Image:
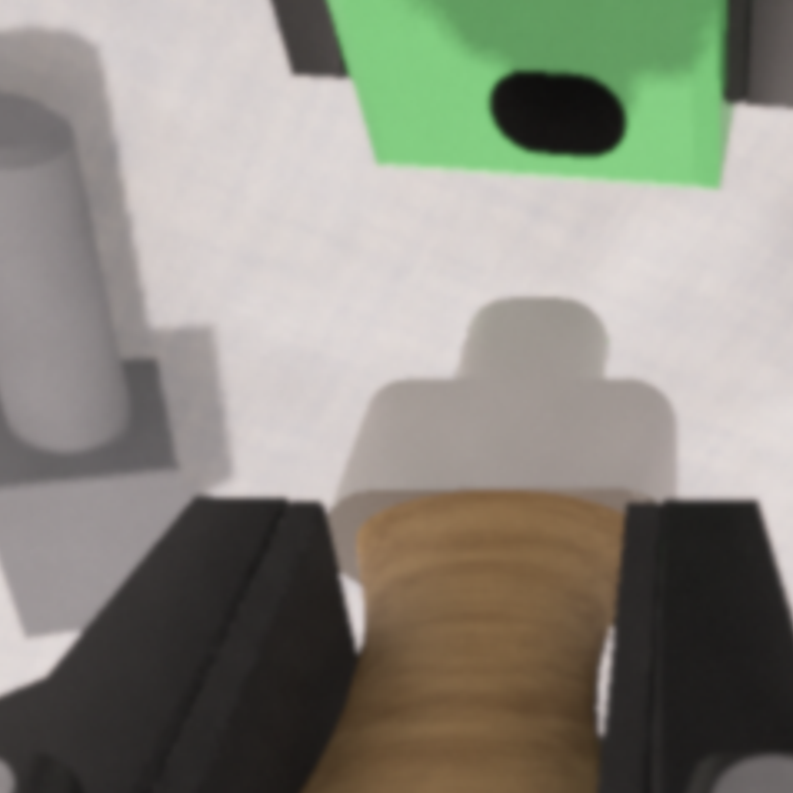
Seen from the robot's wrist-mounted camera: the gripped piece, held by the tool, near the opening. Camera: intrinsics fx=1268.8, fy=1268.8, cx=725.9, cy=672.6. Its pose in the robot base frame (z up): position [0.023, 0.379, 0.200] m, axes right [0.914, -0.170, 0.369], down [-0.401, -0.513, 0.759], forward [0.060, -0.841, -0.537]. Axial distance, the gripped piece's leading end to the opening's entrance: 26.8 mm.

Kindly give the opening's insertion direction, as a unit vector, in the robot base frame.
[0.48, 0.00, -0.88]

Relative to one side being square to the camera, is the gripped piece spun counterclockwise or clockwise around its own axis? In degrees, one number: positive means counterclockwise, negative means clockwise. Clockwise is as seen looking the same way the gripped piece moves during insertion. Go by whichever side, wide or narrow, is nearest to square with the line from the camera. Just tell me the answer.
+14

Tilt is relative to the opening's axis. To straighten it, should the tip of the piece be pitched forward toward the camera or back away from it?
The tip should be pitched forward toward the camera.

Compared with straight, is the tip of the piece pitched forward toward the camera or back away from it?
The tip is pitched back away from the camera.

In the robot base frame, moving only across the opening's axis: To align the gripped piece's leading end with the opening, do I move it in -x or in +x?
-x

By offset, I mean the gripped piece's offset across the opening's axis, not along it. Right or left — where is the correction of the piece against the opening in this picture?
Left

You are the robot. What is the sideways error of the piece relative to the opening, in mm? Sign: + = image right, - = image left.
+3 mm

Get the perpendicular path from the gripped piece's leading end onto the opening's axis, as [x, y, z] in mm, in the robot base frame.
[-2.9, 0.8, -1.6]

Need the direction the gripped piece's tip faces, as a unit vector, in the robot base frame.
[0.28, -0.29, -0.92]

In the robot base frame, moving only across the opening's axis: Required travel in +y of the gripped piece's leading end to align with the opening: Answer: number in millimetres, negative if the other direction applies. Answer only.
+1

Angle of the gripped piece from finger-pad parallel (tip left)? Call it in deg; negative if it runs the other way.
+1

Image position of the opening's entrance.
(558, 115)

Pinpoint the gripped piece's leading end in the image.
(538, 337)

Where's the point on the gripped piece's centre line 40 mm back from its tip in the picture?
(479, 673)

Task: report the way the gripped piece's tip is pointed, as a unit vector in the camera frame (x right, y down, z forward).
[-0.03, -0.66, 0.75]

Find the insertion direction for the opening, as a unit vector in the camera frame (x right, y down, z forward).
[0.11, -0.86, 0.50]

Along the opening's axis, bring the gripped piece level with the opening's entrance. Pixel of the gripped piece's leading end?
(595, 120)
